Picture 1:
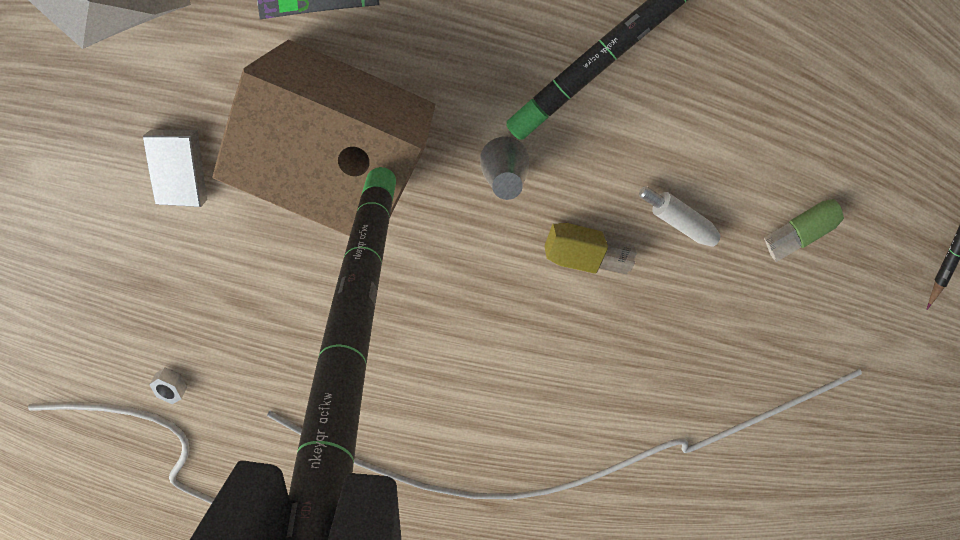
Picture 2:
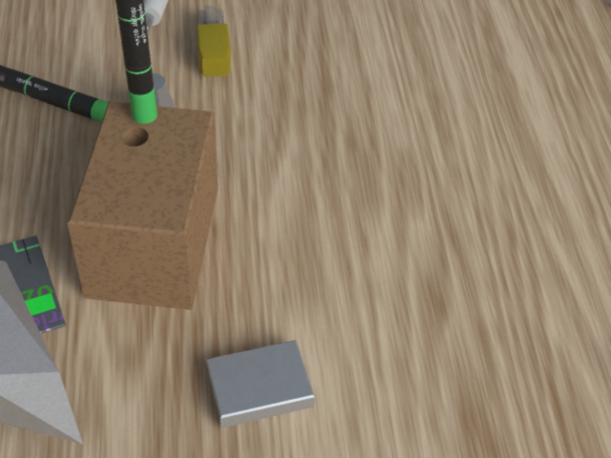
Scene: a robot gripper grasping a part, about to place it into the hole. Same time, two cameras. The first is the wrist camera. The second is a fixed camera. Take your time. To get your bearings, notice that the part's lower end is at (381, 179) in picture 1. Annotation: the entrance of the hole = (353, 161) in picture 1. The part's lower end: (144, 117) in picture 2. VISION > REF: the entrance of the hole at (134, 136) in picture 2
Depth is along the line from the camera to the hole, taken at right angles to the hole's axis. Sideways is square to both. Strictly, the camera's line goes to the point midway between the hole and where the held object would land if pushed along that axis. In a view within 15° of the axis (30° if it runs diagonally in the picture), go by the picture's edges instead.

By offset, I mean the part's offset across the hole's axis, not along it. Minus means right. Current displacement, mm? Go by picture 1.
-10 mm
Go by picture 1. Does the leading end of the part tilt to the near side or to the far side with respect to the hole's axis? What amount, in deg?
Far side, 1°
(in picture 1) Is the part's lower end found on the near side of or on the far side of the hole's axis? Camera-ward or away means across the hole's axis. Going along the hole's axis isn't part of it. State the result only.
Far side
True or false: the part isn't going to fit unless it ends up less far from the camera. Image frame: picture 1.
True
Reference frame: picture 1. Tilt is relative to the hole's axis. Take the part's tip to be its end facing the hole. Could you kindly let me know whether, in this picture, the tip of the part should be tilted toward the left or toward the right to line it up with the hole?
The tip should be tilted toward the right.
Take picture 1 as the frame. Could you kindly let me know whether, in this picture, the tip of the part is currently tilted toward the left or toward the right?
The tip is tilted toward the left.
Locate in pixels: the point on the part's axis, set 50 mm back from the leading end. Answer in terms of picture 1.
(360, 269)
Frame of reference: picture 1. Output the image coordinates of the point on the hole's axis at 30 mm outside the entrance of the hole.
(331, 206)
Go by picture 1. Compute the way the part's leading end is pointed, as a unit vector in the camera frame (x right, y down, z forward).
[-0.06, -0.57, 0.82]
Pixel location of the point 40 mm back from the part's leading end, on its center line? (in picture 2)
(133, 30)
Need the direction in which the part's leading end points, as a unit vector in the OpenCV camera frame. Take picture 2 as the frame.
[-0.02, 0.68, 0.74]
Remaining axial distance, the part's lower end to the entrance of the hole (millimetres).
0 mm
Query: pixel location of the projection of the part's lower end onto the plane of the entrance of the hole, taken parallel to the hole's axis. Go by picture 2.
(145, 117)
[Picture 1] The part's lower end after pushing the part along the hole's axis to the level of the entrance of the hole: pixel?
(381, 179)
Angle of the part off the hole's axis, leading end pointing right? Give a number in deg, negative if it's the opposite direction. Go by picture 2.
1
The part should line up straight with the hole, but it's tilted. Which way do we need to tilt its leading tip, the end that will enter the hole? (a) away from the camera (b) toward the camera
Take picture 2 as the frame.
a
